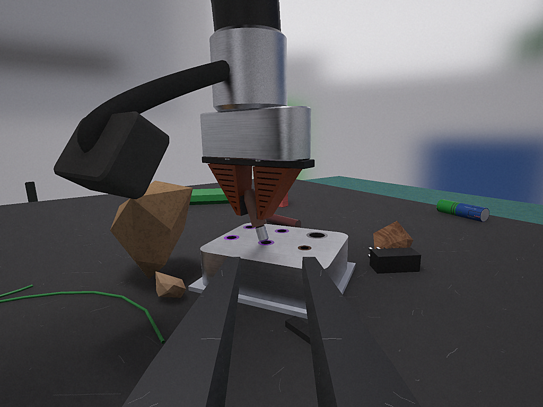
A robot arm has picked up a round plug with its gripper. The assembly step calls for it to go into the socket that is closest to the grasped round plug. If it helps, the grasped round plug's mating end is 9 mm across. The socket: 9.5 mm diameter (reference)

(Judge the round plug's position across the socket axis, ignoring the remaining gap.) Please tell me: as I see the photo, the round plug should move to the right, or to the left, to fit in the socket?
To the right

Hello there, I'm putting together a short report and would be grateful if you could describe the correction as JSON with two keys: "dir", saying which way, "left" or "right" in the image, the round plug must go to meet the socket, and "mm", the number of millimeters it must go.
{"dir": "right", "mm": 1.6}

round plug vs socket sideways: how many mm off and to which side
1.6 mm, left

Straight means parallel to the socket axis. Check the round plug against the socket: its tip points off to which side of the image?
Right

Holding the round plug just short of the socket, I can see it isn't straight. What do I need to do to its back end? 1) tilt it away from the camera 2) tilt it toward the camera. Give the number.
2

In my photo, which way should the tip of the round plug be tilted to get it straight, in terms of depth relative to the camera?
Away from the camera
